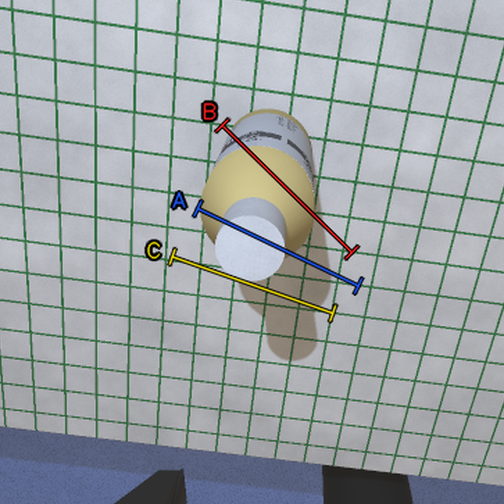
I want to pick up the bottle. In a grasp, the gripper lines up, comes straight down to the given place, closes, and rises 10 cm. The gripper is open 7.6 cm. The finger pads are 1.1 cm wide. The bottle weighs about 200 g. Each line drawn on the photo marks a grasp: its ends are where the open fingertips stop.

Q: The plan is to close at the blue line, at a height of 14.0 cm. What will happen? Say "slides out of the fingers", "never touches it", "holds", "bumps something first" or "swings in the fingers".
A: holds
